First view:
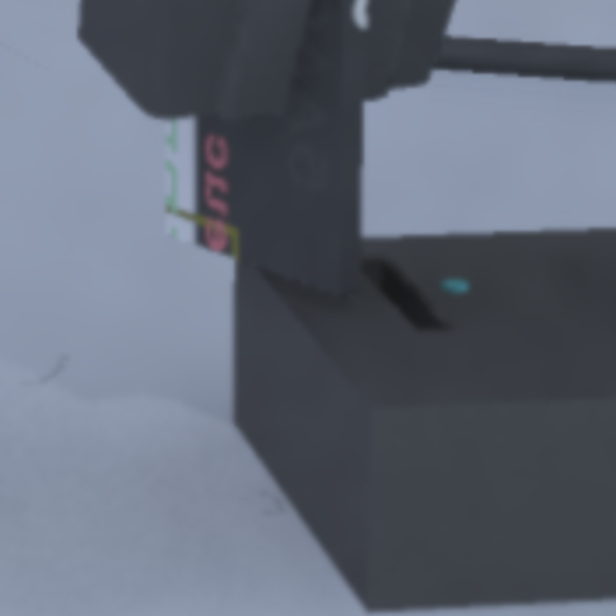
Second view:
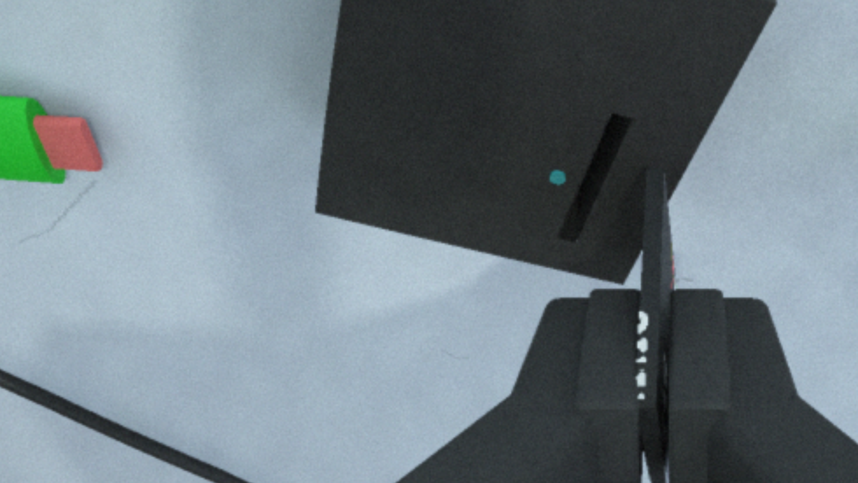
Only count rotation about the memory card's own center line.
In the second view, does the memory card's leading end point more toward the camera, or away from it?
away
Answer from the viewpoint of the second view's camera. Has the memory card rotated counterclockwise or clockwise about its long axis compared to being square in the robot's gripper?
counterclockwise
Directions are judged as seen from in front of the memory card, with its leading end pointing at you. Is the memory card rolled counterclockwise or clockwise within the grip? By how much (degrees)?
4° clockwise
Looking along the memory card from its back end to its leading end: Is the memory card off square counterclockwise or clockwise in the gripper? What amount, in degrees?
4° counterclockwise
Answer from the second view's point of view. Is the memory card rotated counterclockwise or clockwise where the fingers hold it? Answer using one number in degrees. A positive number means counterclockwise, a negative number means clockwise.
4
